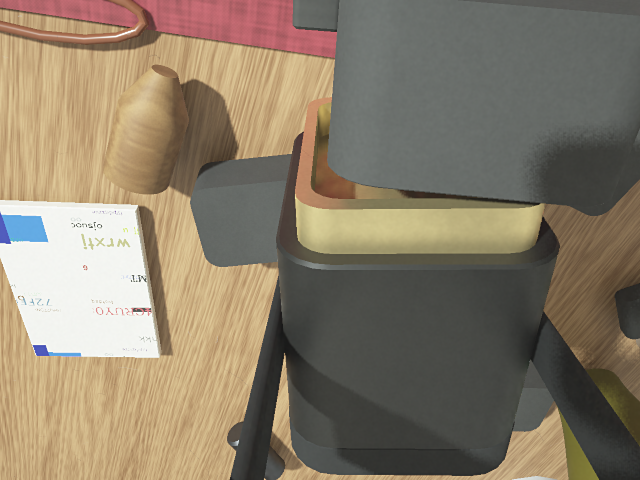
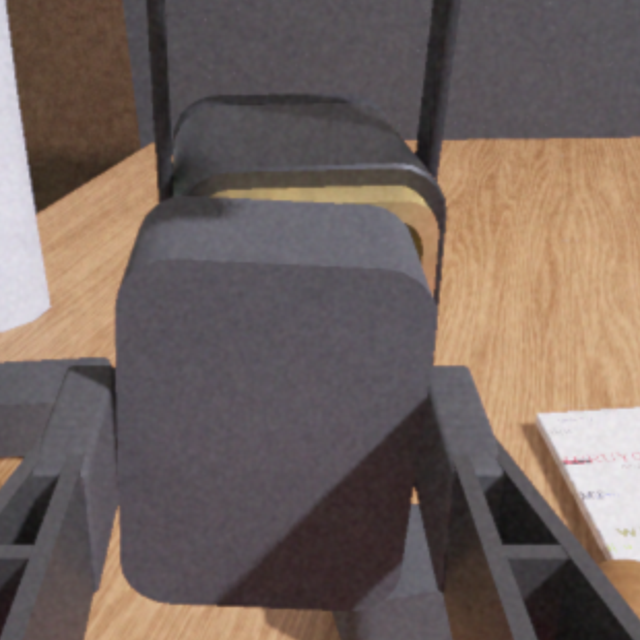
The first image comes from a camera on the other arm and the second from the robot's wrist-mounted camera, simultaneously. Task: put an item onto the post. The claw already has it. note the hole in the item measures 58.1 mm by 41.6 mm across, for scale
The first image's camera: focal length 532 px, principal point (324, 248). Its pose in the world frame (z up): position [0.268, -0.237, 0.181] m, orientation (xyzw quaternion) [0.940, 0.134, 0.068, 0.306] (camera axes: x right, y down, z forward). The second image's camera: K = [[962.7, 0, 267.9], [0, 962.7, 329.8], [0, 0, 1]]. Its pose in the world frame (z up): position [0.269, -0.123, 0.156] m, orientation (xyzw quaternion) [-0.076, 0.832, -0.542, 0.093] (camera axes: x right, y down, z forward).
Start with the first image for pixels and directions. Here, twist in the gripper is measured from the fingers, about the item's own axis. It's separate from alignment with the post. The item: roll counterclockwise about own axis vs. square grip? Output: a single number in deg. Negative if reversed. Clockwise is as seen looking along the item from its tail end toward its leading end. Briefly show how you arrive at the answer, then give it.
Across its leading end, its midline runs from (334, 116) to (565, 137)
Square in the fingers, that would run from (334, 118) to (563, 135)
So it's rolled about 3° clockwise
=> -3

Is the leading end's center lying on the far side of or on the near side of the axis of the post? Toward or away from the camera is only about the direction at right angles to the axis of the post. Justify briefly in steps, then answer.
The first image: leading end at (449, 127), post at (404, 139)
The second image: leading end at (268, 367), post at (315, 357)
Let g be the gap along the axis, d the offset away from the first image's camera, and s the offset to the right in the first image
s ≈ 8.5 mm
In the first image it looks 2.8 mm out along the axis: 0.93 g + 0.36 d - 0.02 s = 2.8
In the second image it looks -0.5 mm out along the axis: 0.49 g + 0.79 d - 0.36 s = -0.5
Solving: g = 2.6 mm, d = 1.7 mm
=> Far side

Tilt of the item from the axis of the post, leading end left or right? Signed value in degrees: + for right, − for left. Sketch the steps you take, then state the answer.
Leading end at (449, 127)
20 mm back along its center line: (471, 18)
If it were straight, that would be at (461, 17)
The difference has a component of 9.8 px right
At about 5.82 px/mm, that's 9.8 / 5.82 = 1.7 mm
Its tail end leans asin(1.7 / 20) = 5° that way, so its leading end points left
=> -5

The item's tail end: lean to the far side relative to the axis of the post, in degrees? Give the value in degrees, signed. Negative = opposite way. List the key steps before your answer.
Leading end at (449, 127)
20 mm back along its center line: (471, 18)
If it were straight, that would be at (461, 17)
The difference has a component of 0.5 px to the far side
At about 1.03 px/mm, that's 0.5 / 1.03 = 0.5 mm
Its tail end leans asin(0.5 / 20) = 1° that way, so its leading end points to the near side
=> 1

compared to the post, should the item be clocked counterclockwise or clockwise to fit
counterclockwise

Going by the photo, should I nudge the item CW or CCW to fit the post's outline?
Nudge it 3° CCW.

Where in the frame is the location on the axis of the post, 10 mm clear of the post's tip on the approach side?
(408, 89)

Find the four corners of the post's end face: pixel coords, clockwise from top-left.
(309, 97), (476, 95), (558, 208), (292, 209)

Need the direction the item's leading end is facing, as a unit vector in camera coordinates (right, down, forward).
[-0.07, 0.84, 0.54]

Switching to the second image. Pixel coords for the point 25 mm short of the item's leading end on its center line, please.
(268, 448)

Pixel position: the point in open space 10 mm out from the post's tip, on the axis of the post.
(323, 385)

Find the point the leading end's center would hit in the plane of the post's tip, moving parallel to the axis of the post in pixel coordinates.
(267, 361)

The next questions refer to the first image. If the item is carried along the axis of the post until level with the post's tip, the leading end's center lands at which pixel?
(448, 138)
